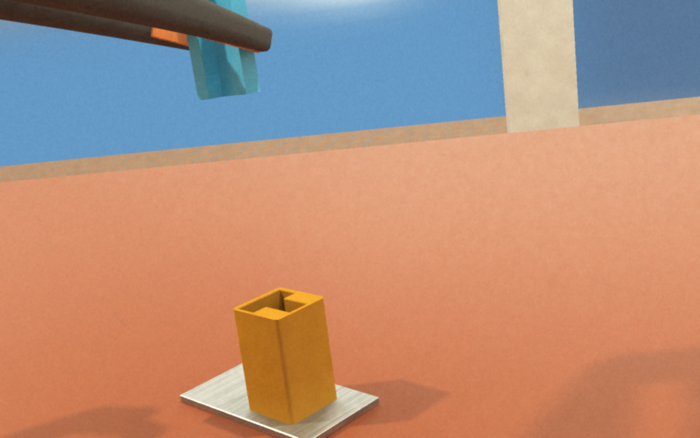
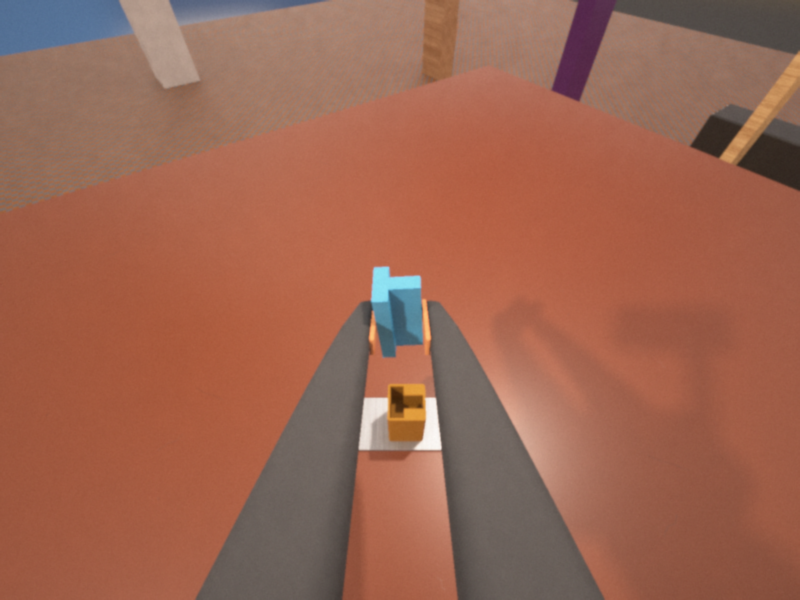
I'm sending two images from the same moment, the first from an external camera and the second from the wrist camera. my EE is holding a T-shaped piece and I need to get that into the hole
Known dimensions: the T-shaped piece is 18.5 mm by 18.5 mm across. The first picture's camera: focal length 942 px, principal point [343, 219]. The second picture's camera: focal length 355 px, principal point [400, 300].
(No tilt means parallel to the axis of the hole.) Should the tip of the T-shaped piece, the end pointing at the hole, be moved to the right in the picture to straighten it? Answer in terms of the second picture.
No

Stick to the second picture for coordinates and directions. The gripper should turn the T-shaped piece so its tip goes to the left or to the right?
So the tip goes to the left.

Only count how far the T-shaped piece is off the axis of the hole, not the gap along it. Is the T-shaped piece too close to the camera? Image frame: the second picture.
Yes.

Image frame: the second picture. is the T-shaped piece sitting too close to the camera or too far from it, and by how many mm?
too close to the camera, 2.7 mm

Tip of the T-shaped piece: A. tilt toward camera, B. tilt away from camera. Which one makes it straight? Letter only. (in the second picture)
B
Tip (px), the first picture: [235, 94]
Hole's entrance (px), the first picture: [278, 303]
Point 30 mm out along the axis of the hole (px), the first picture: [266, 224]
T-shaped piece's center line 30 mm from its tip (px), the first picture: [220, 5]
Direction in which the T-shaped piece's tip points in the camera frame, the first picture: [0.15, 0.97, 0.19]
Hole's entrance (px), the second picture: [406, 401]
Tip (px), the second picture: [403, 340]
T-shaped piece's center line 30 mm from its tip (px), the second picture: [398, 297]
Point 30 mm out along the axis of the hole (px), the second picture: [407, 380]
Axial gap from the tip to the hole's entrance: 77.1 mm
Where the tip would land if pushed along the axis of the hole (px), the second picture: [402, 405]
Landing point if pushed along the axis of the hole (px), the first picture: [267, 304]

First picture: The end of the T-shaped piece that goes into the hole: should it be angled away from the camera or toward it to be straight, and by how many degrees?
Away from the camera, 5°
